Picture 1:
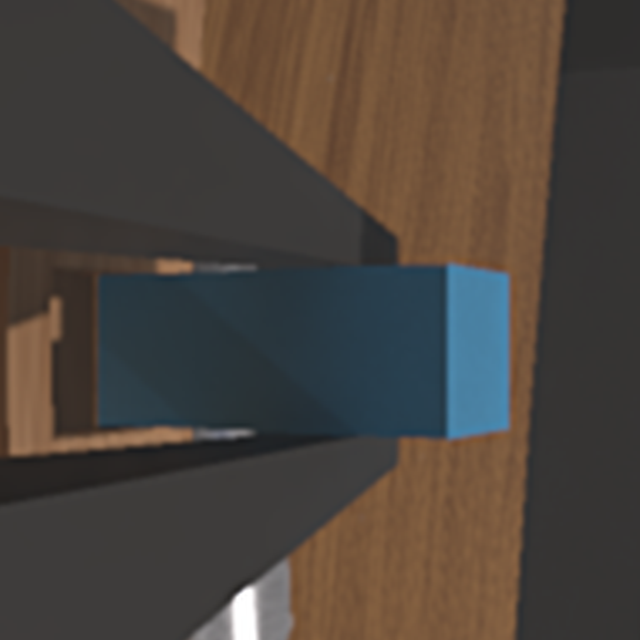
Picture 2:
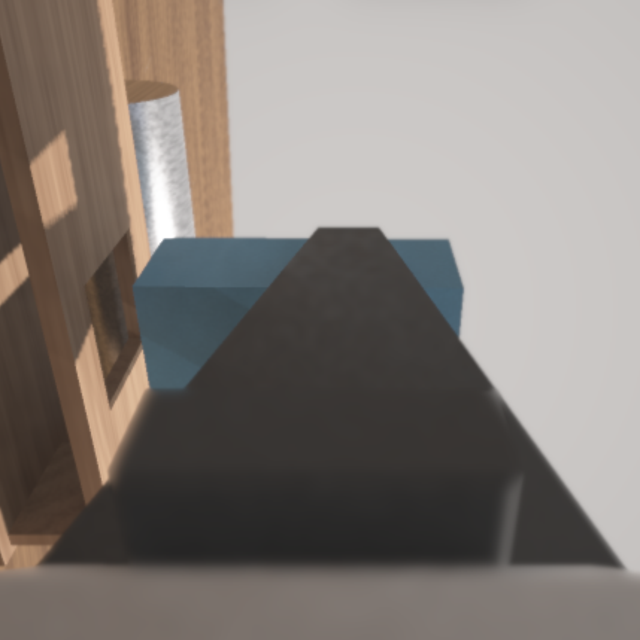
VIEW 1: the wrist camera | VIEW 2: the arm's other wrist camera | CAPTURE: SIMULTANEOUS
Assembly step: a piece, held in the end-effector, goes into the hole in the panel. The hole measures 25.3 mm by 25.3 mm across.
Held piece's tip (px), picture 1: [142, 350]
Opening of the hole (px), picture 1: [105, 352]
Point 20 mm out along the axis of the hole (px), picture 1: [204, 352]
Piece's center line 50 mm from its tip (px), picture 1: [425, 351]
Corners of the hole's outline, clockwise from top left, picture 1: [54, 269], [153, 277], [153, 427], [54, 436]
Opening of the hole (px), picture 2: [120, 316]
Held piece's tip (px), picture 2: [156, 311]
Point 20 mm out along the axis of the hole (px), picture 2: [222, 316]
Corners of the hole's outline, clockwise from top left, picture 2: [129, 231], [146, 338], [110, 407], [86, 287]
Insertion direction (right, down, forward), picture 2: [-1.00, 0.00, -0.01]
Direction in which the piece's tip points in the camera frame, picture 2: [-1.00, -0.01, -0.01]
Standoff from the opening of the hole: 7 mm
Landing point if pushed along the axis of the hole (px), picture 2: [121, 311]
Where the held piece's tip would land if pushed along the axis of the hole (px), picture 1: [109, 350]
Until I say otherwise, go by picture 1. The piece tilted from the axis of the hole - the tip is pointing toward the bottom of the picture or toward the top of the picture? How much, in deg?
Up, 0.2°
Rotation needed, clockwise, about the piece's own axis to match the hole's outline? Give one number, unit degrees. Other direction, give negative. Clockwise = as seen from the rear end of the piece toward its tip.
0.0
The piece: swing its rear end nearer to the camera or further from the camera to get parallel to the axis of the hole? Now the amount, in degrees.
Nearer, 0.1°
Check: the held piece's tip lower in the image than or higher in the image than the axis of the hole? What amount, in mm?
0 mm
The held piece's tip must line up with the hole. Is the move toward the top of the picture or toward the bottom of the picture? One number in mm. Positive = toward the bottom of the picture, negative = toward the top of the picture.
0
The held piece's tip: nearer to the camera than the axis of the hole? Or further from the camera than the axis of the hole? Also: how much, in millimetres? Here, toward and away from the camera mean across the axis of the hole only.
Further, 1 mm
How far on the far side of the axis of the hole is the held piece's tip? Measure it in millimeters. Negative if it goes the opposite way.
+1
